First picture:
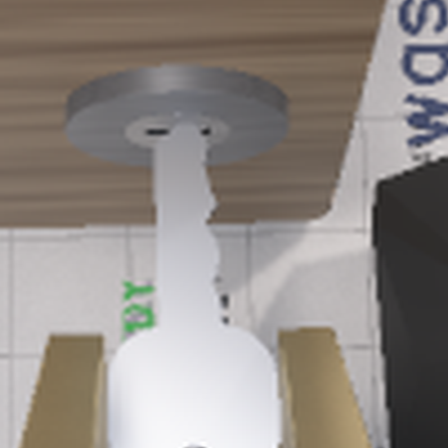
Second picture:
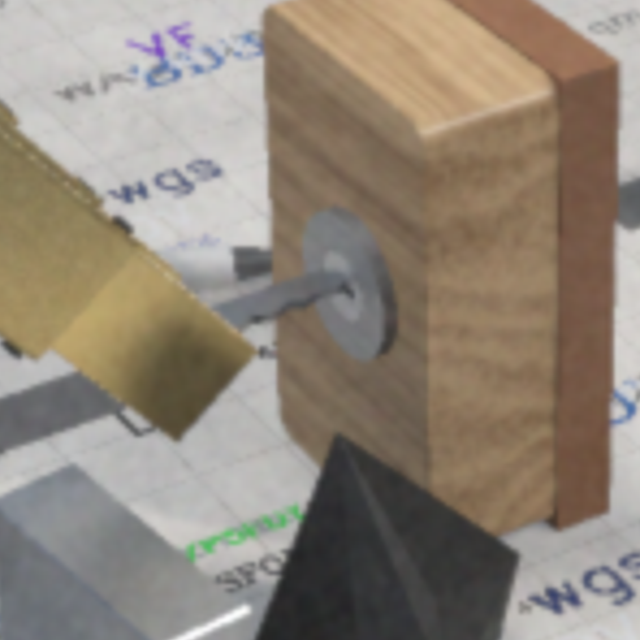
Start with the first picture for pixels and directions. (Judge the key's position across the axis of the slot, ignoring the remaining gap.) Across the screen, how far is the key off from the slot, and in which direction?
1.1 mm to the right
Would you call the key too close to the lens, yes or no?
Yes
